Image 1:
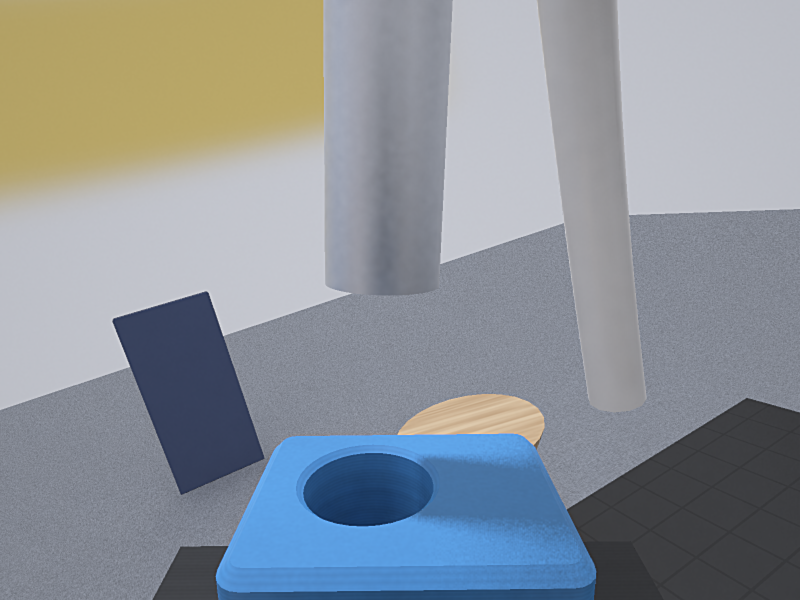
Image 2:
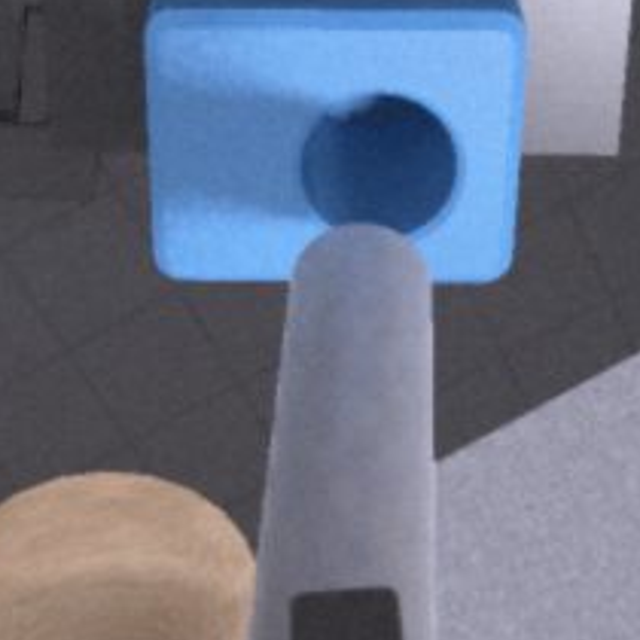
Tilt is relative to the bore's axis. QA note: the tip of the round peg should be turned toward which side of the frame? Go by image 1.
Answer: Right
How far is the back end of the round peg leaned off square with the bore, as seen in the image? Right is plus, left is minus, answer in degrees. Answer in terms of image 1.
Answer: 2°
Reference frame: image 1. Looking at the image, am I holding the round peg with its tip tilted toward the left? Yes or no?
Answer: Yes
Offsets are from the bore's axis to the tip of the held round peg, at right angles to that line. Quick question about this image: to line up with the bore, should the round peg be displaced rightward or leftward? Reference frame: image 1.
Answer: It should be displaced leftward.
